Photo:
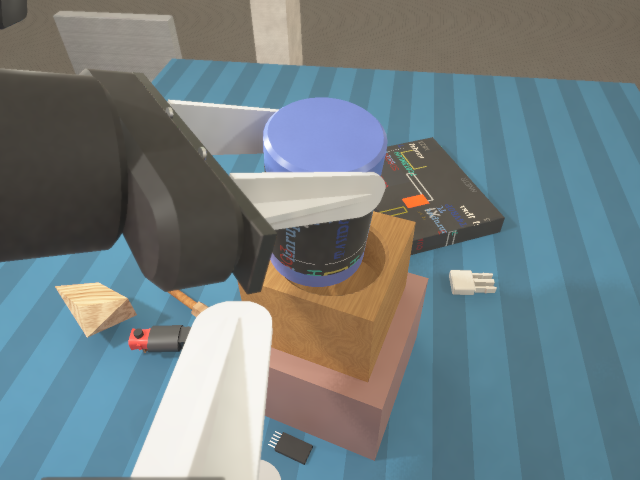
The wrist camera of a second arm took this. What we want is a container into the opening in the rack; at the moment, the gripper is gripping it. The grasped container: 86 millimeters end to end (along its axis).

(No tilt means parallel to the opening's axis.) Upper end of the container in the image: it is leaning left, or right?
right
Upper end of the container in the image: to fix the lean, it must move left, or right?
left
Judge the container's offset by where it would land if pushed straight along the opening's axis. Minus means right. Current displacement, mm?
10 mm
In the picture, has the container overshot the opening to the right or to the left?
It has overshot to the left.
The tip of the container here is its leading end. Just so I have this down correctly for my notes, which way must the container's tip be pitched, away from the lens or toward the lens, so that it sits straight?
Toward
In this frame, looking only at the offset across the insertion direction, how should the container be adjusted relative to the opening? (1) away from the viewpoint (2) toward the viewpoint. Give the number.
1
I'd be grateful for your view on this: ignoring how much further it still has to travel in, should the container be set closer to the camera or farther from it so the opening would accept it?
farther
